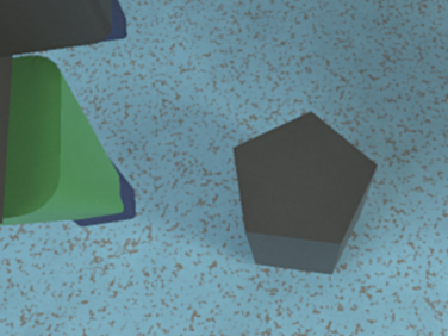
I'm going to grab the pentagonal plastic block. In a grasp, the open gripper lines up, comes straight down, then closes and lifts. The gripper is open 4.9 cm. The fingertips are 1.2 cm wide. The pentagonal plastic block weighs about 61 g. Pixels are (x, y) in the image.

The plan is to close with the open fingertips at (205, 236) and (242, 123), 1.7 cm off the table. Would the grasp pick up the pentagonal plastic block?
No
